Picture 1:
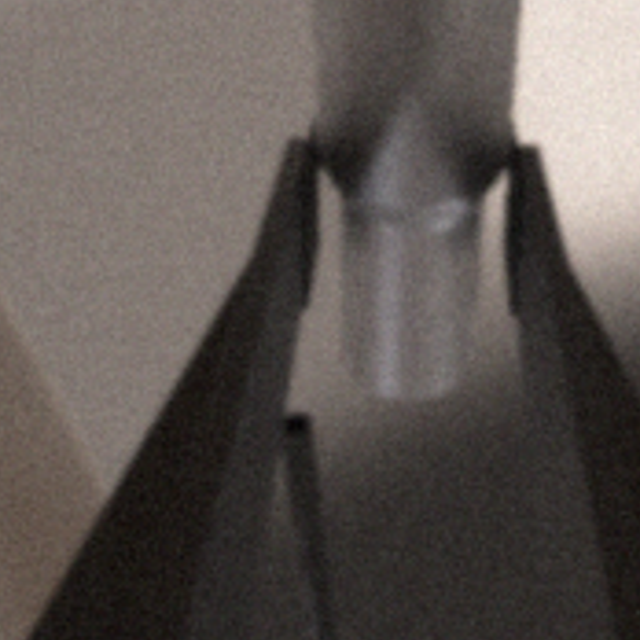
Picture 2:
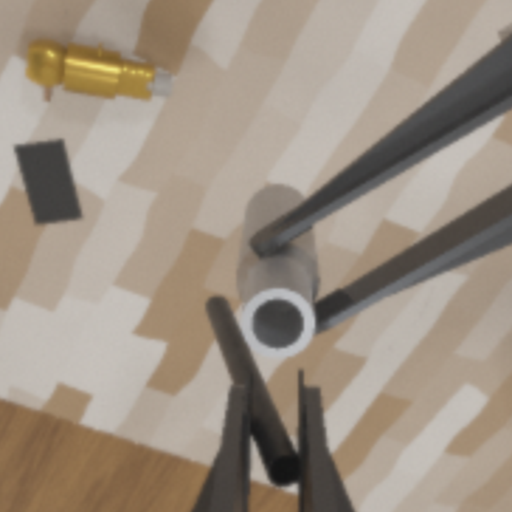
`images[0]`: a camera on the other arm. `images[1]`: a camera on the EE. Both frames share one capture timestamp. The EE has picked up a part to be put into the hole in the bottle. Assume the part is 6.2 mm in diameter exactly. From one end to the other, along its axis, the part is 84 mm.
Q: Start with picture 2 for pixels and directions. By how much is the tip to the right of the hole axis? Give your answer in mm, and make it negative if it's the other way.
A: -16.1
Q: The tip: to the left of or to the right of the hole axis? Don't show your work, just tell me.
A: left
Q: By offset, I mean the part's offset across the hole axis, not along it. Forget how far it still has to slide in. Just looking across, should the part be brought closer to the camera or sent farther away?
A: farther away
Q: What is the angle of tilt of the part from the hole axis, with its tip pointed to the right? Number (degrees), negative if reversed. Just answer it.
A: -11
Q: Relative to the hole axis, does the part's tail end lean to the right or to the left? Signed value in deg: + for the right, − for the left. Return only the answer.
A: 11
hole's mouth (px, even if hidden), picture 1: [408, 350]
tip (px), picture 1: [294, 423]
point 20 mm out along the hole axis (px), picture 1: [405, 439]
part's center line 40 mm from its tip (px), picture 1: [318, 602]
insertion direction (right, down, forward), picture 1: [0.03, -0.84, -0.55]
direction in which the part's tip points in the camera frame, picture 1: [-0.07, -0.92, -0.40]
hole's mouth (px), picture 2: [277, 324]
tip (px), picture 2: [217, 307]
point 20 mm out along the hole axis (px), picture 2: [277, 351]
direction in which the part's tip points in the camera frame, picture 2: [-0.20, -0.37, 0.91]
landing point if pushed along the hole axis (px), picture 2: [222, 277]
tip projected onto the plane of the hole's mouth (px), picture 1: [289, 317]
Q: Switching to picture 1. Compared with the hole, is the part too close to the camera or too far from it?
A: Too far
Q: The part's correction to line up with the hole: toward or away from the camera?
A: Toward
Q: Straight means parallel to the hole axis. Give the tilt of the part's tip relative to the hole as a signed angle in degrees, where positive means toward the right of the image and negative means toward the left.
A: -5°
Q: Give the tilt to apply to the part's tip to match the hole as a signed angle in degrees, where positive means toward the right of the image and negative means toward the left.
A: +5°
